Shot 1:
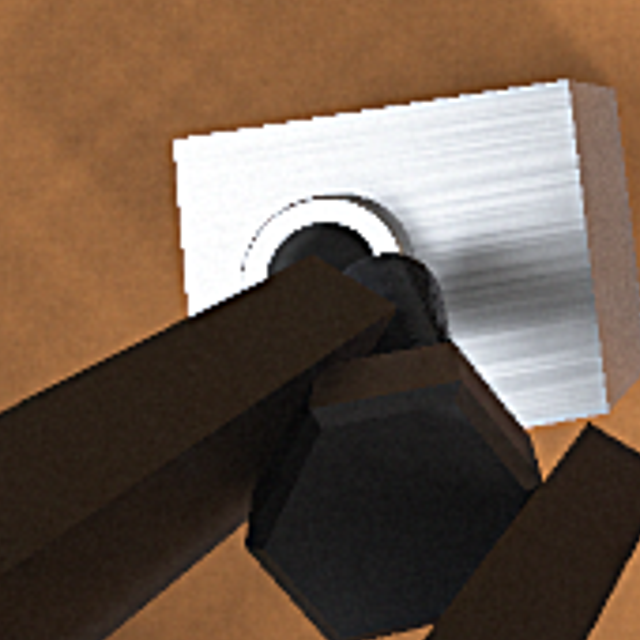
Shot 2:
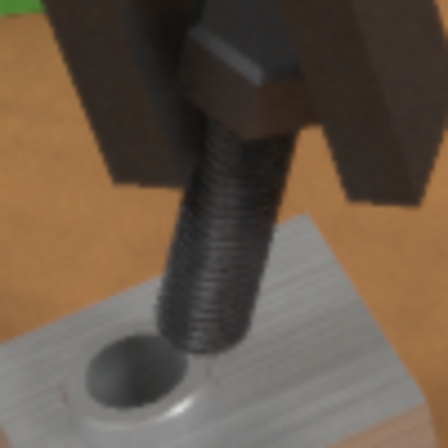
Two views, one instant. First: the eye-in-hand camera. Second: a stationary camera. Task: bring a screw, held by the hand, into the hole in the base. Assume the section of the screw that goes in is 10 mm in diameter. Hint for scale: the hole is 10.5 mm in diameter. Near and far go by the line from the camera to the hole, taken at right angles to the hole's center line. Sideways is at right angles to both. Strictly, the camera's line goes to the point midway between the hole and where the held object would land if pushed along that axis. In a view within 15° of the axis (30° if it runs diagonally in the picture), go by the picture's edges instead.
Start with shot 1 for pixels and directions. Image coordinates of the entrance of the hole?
[322, 277]
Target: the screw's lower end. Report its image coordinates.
[385, 303]
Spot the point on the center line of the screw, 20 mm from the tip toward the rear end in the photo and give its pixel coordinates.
[389, 375]
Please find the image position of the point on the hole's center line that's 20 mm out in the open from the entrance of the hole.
[242, 299]
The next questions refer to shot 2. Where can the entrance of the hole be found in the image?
[136, 371]
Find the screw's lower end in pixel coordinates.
[202, 320]
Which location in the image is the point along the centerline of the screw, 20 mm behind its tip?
[232, 195]
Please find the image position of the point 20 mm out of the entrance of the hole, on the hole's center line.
[97, 233]
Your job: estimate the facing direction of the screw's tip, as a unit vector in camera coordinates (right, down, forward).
[-0.30, 0.72, 0.63]
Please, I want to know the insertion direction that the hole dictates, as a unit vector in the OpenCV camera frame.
[0.04, 0.79, 0.62]
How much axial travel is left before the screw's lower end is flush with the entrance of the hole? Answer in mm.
5.9 mm
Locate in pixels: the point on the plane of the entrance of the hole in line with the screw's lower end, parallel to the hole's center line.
[212, 360]
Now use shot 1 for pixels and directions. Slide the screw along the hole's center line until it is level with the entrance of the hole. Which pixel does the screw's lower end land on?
[402, 297]
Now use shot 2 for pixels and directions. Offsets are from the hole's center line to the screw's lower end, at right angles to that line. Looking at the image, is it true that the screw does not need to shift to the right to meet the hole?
Yes
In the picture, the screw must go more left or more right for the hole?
More left
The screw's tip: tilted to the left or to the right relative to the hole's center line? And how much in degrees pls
17 degrees left
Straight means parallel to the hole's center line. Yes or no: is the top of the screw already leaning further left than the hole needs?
no
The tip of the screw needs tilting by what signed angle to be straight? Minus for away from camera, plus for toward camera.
+11°
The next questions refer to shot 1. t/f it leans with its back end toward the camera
true
